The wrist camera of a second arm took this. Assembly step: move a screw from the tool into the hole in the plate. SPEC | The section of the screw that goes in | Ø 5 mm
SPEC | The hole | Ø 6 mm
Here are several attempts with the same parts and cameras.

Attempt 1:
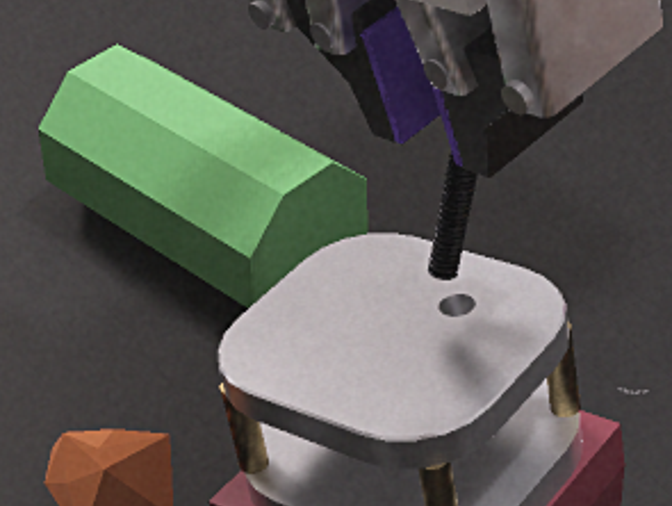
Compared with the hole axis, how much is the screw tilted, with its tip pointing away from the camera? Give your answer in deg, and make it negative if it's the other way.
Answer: -6
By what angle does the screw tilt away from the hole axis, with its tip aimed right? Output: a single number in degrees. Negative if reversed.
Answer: -18
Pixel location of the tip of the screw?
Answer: (442,273)
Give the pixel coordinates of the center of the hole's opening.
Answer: (457,305)
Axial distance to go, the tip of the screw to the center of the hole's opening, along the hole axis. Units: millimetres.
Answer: 7.5 mm

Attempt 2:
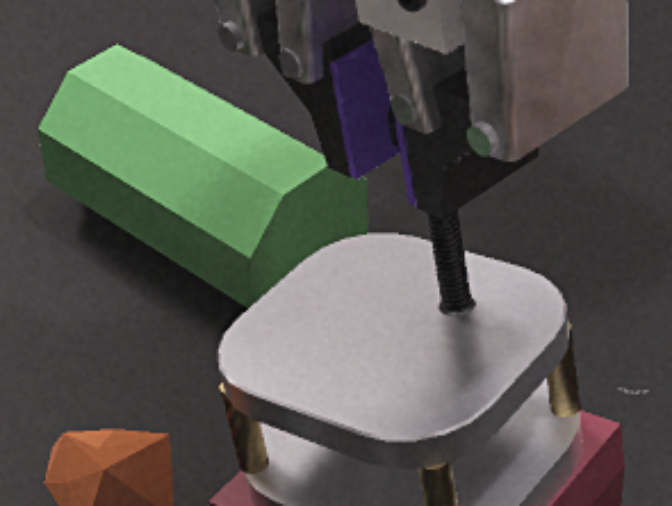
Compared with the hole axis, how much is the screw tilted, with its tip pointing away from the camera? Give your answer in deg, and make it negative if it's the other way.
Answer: 0
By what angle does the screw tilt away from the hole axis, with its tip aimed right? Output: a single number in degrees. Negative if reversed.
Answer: 0
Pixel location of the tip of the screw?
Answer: (457,304)
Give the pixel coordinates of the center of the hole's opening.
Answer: (457,305)
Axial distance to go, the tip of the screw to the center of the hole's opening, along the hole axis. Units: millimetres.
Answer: 0.2 mm

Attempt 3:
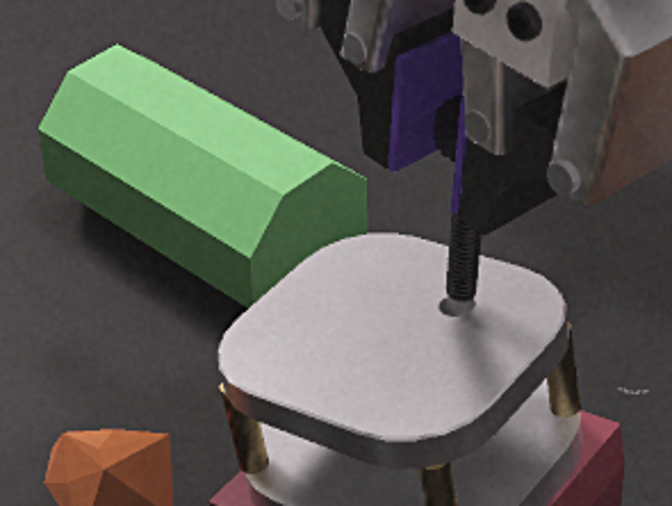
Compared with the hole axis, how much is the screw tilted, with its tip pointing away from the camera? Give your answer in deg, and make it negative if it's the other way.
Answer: 11
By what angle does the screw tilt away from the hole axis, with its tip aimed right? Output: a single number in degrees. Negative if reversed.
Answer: -10
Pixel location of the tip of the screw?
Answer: (460,292)
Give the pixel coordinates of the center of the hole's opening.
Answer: (457,305)
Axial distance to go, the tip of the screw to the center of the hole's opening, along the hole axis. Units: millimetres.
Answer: 2.9 mm

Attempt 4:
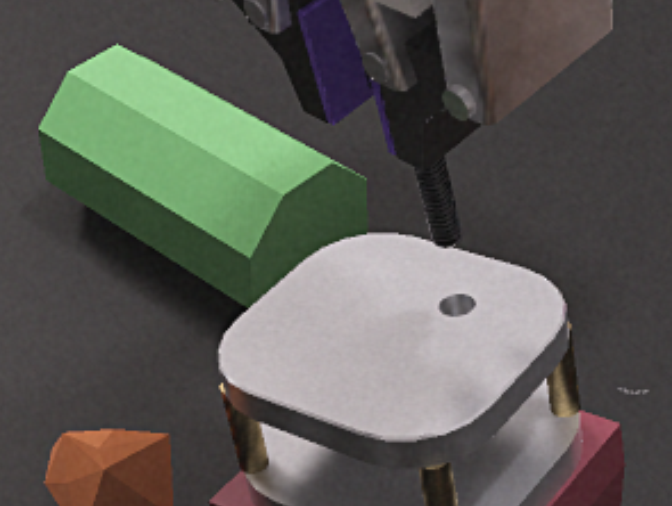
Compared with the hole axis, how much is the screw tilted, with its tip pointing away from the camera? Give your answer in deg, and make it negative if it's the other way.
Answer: 7
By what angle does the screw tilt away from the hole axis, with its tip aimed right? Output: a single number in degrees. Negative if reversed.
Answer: 3
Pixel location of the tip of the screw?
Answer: (447,238)
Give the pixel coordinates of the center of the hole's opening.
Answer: (457,305)
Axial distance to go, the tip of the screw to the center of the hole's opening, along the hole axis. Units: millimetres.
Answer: 15.6 mm
